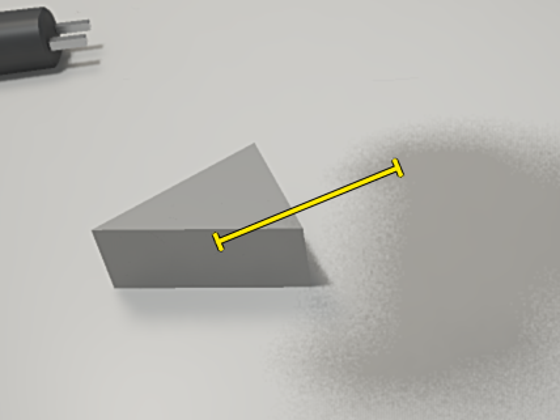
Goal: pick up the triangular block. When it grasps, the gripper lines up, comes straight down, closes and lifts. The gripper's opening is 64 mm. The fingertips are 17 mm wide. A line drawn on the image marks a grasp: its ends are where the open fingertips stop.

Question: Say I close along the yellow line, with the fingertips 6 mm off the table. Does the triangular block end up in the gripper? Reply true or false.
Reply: false
